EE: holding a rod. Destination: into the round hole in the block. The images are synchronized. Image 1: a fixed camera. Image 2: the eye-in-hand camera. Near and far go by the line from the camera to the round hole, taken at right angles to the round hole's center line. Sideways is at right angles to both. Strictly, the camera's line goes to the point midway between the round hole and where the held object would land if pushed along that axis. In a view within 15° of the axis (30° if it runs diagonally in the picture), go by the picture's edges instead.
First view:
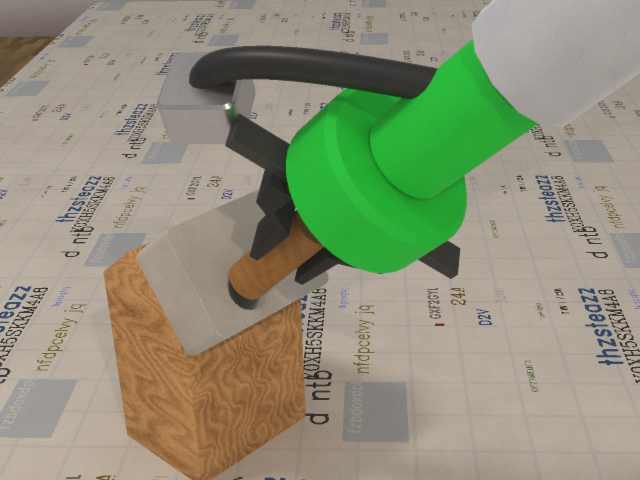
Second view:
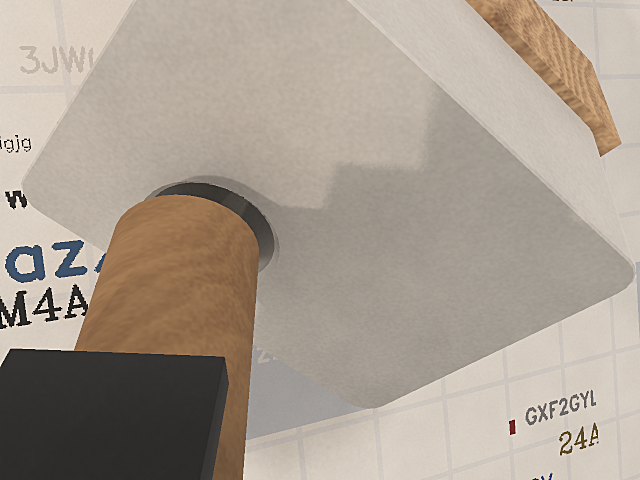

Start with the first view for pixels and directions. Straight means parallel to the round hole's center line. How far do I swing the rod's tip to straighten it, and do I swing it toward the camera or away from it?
8°, away from the camera

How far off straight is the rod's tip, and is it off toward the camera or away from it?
8°, toward the camera

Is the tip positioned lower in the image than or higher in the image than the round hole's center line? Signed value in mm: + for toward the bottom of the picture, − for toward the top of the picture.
-4.0

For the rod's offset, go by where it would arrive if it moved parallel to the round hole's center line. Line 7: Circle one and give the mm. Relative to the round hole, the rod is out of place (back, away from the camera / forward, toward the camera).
Forward, toward the camera, 3.3 mm

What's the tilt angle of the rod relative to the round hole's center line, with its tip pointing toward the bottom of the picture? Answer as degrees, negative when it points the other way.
6

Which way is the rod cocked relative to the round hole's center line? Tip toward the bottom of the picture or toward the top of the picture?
Down
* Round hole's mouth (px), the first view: [248, 288]
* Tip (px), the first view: [247, 280]
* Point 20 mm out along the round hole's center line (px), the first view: [267, 277]
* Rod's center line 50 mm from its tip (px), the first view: [303, 234]
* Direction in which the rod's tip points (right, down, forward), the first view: [-0.59, 0.47, 0.66]
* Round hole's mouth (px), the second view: [208, 239]
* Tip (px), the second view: [187, 250]
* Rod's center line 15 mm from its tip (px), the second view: [171, 329]
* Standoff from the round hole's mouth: 8.2 mm
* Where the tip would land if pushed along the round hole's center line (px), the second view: [202, 215]
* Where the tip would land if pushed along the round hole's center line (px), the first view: [239, 284]

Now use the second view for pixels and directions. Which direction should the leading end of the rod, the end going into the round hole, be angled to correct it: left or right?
right

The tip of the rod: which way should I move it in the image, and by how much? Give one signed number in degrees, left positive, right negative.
-9°
